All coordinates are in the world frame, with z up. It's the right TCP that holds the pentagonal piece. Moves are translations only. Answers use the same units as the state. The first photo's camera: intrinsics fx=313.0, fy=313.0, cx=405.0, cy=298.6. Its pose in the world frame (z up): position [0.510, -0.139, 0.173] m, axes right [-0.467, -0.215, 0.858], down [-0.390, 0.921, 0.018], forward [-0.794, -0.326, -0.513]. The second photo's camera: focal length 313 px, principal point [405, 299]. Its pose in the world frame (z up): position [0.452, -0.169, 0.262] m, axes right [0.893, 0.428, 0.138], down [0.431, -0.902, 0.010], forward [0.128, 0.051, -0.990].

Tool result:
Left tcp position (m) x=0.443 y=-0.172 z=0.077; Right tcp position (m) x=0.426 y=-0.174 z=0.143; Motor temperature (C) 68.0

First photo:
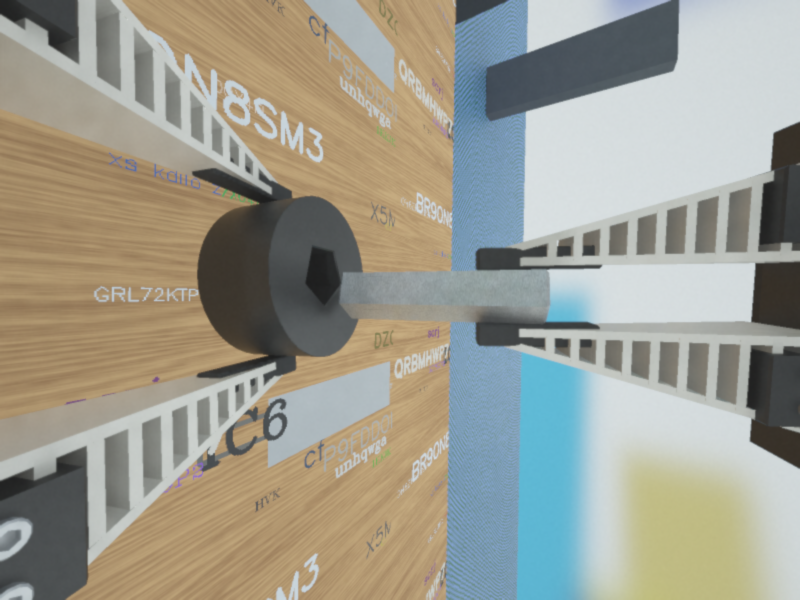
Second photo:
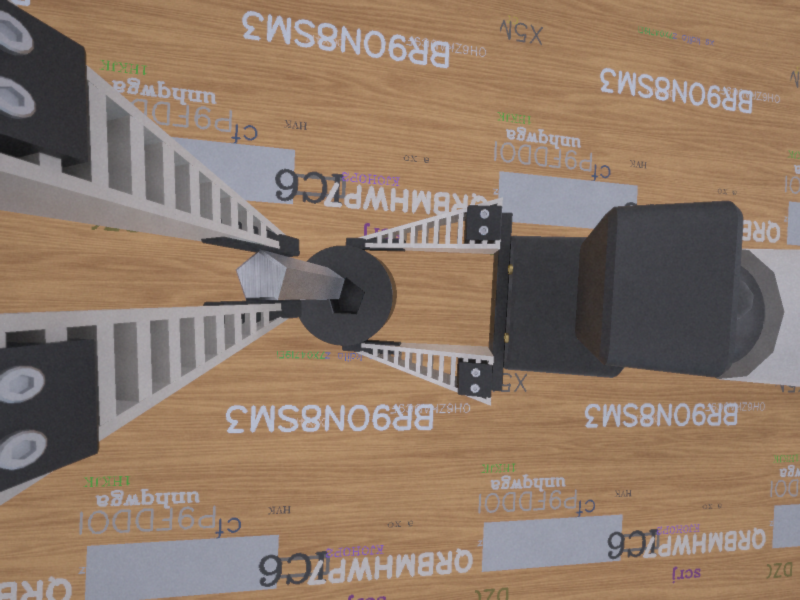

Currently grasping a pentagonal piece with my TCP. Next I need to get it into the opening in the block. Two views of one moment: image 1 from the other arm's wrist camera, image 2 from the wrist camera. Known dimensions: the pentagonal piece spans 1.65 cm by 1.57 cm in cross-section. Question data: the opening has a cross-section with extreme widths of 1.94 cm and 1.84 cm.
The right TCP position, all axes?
x=0.426 y=-0.174 z=0.143

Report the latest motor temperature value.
68.0 C

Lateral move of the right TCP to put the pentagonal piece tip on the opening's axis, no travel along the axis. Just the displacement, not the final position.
x=0.009 y=-0.003 z=0.001
